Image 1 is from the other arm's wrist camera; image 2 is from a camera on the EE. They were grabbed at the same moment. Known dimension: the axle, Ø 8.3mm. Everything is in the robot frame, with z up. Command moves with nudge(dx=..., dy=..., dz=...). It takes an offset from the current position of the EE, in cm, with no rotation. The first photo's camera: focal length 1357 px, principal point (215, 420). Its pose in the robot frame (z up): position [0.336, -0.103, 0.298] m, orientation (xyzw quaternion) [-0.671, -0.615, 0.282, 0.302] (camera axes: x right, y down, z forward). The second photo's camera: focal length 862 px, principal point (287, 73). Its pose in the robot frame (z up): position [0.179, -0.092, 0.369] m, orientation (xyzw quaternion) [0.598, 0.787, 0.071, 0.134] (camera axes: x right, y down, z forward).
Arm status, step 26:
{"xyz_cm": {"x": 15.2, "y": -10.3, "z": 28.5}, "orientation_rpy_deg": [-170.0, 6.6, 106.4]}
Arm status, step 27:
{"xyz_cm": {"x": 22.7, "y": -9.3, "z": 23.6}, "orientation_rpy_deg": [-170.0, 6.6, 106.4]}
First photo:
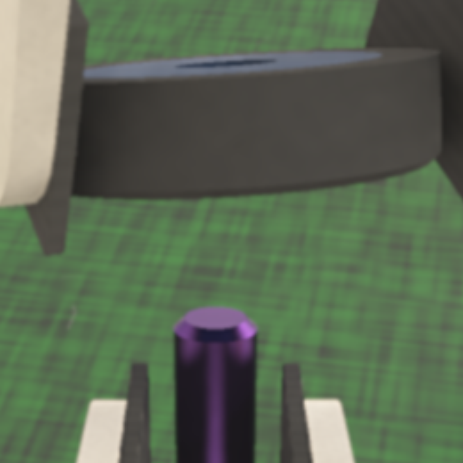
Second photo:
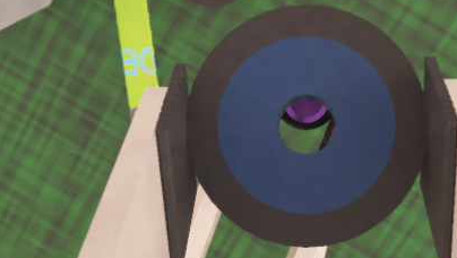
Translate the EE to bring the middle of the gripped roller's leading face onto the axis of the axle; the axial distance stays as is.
nudge(dx=-0.4, dy=-0.1, dz=-0.1)
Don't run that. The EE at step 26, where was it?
{"x": 15.2, "y": -10.3, "z": 28.5}
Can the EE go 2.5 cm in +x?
nudge(dx=2.5, dy=0.0, dz=0.0)
